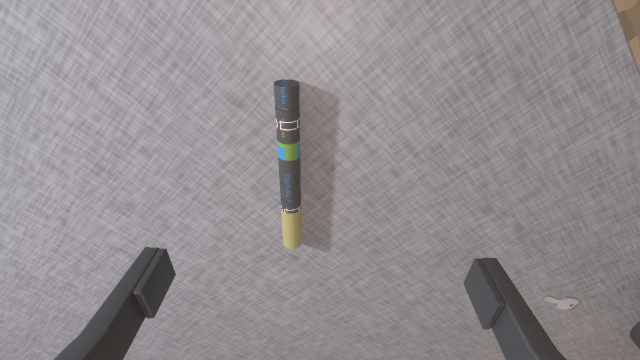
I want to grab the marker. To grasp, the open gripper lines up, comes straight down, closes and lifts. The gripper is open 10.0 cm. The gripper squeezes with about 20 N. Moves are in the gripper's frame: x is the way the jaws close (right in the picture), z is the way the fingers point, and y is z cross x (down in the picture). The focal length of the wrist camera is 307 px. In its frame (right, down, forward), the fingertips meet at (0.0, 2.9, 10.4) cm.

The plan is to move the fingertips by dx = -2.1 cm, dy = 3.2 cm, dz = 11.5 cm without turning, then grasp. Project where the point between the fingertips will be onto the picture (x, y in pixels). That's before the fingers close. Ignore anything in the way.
(292, 165)

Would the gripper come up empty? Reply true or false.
true

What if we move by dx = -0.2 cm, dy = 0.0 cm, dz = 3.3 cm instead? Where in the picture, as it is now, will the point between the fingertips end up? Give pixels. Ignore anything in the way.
(317, 205)

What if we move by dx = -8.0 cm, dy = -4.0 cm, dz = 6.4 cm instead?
(142, 82)

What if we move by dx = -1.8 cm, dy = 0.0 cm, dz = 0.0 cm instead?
(264, 264)
